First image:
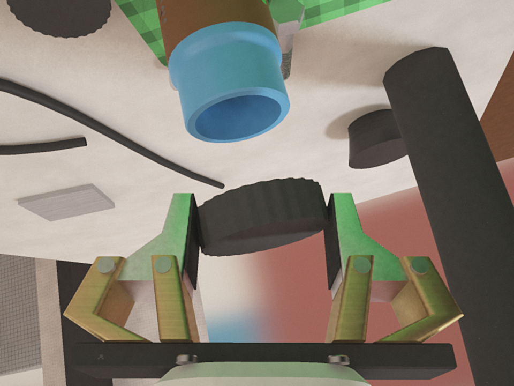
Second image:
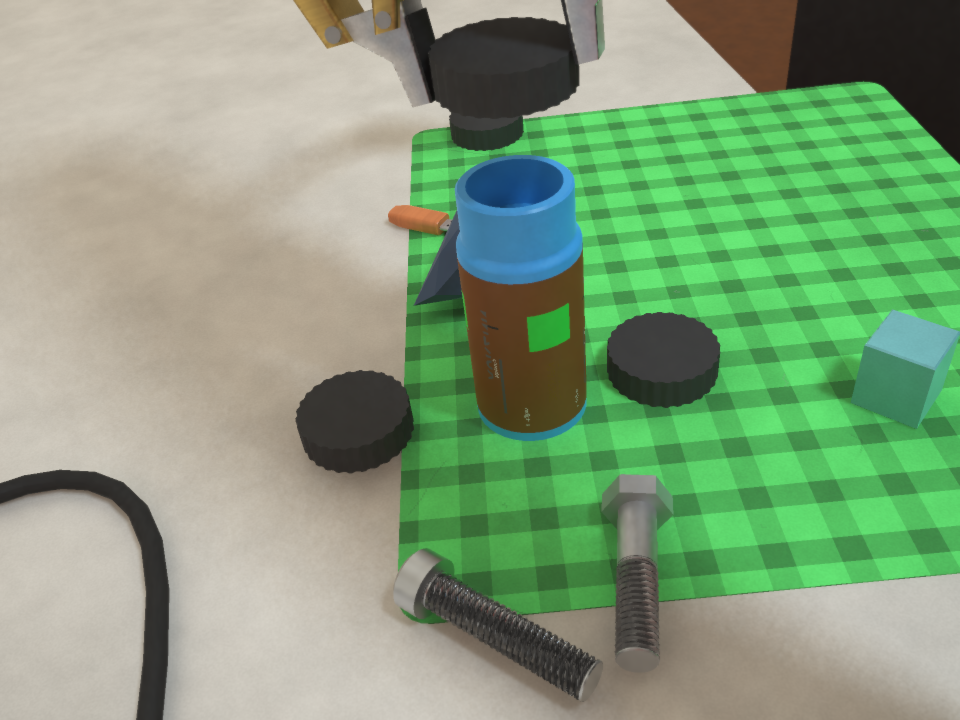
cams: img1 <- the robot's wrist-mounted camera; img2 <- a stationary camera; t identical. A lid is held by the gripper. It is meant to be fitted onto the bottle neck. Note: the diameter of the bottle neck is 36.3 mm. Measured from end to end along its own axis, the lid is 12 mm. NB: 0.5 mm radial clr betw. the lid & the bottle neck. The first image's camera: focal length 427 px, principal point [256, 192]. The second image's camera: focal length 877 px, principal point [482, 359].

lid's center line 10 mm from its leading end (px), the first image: [265, 232]
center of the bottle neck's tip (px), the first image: [238, 119]
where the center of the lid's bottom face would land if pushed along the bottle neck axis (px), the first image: [238, 119]
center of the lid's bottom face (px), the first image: [258, 202]
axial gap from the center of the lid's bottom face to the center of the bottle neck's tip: 3.01 cm
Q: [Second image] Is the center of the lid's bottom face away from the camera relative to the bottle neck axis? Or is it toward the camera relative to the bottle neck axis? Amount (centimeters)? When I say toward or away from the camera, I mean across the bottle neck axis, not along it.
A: away, 0.02 cm
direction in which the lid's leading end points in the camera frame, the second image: [0.10, 0.76, 0.64]
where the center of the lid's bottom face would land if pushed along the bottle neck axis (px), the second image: [514, 182]
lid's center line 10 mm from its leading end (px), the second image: [503, 51]
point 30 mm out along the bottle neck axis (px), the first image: [258, 202]
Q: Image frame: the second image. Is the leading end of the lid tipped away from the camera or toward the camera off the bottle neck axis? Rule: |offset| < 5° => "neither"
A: neither
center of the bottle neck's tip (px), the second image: [514, 182]
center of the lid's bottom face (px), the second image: [506, 86]
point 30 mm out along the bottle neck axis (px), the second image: [506, 86]
